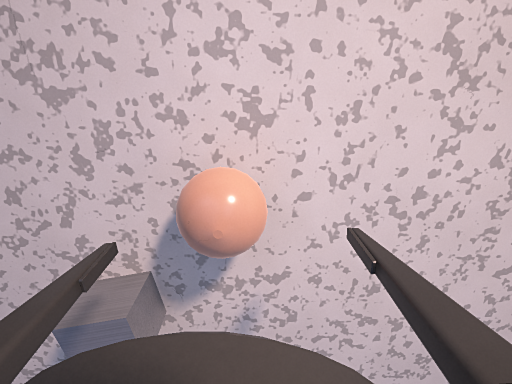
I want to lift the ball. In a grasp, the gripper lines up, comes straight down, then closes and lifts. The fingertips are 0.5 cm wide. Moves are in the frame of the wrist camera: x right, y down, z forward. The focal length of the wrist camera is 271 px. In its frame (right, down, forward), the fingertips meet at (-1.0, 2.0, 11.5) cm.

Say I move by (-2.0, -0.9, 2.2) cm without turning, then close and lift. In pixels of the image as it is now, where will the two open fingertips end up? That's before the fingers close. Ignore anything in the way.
(100, 220) and (293, 209)

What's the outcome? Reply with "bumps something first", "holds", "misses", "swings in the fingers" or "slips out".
holds

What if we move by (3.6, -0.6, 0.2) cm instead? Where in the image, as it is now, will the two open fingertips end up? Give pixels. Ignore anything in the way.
(205, 231) and (428, 217)
